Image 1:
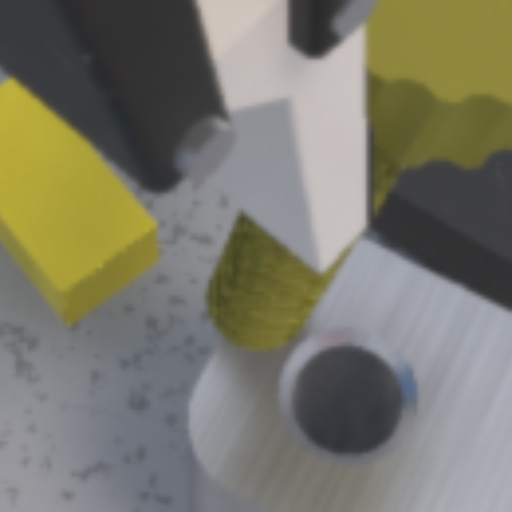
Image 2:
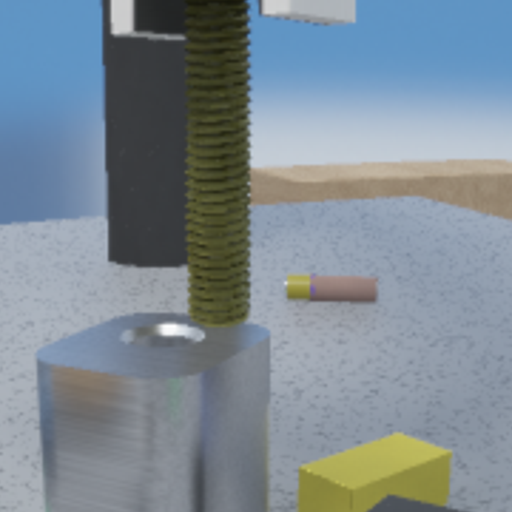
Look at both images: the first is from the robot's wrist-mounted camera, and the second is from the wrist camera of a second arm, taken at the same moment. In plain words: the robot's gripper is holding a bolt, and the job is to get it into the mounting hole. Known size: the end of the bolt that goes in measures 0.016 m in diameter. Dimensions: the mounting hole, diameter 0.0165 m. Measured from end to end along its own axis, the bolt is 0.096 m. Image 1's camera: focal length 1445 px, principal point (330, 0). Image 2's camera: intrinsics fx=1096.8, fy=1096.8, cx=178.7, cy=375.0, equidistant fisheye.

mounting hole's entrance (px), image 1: (348, 394)
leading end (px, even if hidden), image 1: (256, 302)
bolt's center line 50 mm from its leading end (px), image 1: (338, 149)
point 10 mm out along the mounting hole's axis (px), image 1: (355, 371)
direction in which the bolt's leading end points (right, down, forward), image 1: [-0.24, 0.54, 0.80]
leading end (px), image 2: (219, 315)
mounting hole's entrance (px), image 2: (162, 335)
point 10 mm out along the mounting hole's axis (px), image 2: (161, 294)
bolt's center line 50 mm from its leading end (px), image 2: (218, 121)
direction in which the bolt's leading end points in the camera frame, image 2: [0.02, 0.89, 0.45]
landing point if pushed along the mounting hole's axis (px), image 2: (219, 321)
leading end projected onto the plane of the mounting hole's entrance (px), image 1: (256, 306)
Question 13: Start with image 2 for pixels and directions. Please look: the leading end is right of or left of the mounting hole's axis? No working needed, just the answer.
right
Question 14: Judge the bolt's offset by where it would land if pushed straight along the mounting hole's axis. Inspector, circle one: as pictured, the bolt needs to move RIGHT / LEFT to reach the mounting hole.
Left
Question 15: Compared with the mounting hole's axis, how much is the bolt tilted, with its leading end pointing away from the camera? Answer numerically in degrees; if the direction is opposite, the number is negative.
+9
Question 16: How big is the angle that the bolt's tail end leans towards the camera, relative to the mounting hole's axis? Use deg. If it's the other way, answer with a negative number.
+9
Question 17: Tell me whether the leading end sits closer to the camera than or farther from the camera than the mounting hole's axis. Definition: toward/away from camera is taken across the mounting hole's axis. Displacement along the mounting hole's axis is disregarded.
farther
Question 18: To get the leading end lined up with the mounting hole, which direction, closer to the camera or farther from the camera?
closer
